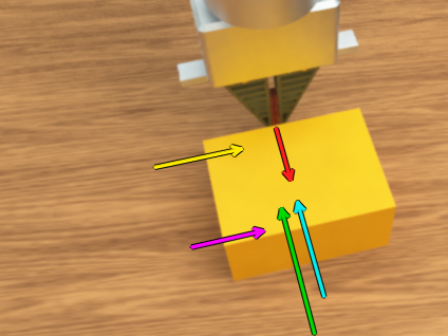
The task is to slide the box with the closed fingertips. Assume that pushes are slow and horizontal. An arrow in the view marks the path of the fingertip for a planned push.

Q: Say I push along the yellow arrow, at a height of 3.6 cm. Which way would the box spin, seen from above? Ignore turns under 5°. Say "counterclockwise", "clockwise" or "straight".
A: clockwise
